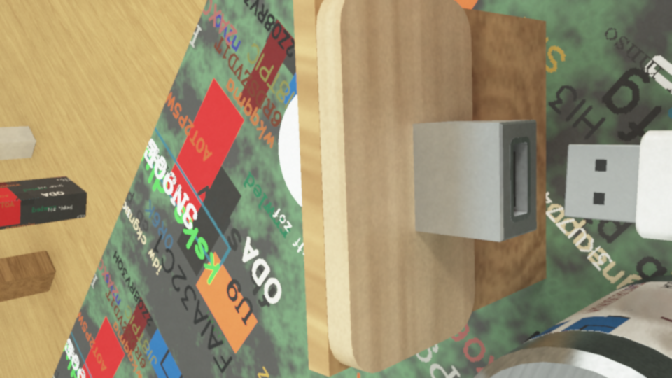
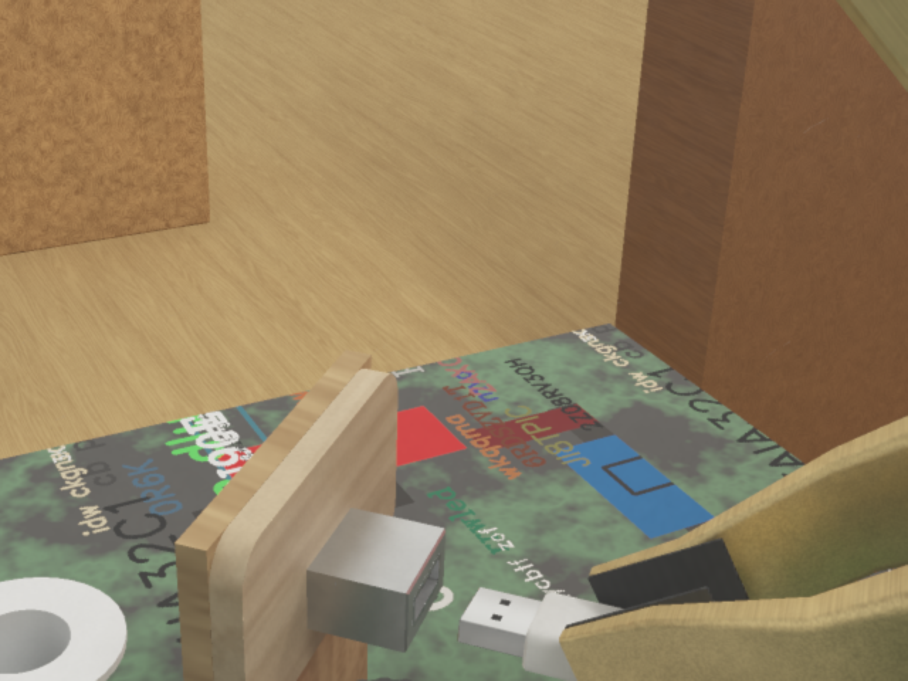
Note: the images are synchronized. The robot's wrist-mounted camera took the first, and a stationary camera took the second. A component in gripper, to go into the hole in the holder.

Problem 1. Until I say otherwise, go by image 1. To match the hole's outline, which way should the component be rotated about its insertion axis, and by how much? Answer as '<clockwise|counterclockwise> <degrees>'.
counterclockwise 7.2
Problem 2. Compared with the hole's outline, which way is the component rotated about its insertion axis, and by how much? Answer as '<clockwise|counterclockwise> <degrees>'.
clockwise 7.2
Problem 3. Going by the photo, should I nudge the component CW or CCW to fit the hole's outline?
Nudge it 7.2° CCW.
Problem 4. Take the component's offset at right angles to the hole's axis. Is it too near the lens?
No
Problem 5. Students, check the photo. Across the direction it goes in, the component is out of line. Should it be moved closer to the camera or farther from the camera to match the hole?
Closer
